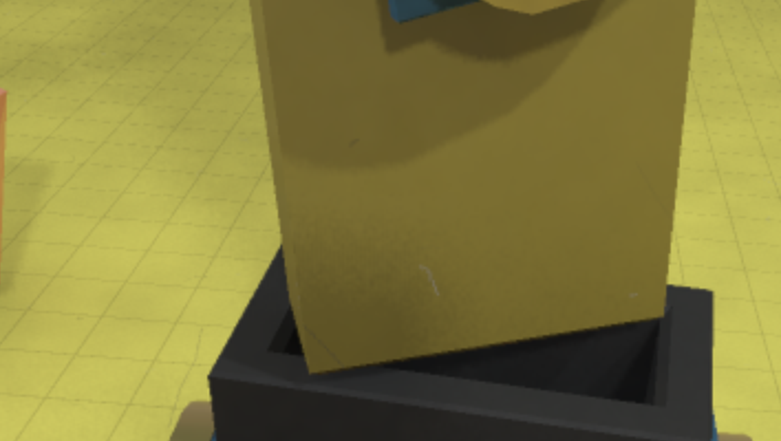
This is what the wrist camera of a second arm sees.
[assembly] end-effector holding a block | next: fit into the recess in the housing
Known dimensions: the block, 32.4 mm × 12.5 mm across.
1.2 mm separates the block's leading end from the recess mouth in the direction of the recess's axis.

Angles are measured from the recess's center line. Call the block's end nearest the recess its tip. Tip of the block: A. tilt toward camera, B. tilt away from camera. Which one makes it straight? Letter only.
B
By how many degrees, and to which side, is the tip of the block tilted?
4° to the right
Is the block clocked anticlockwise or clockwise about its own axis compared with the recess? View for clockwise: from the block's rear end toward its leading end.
anticlockwise
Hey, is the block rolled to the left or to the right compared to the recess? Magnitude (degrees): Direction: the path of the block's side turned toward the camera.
24° right
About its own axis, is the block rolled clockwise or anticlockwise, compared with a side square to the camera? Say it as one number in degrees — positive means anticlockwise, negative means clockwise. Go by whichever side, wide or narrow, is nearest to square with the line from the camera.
14
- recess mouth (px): (478, 327)
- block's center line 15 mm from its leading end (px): (471, 167)
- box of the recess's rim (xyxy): [280, 264, 661, 398]
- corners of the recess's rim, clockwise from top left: (321, 264), (661, 309), (655, 398), (280, 346)
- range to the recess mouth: 10.8 cm
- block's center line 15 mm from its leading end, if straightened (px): (482, 170)
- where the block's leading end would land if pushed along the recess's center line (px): (474, 326)
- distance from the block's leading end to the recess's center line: 0.4 mm
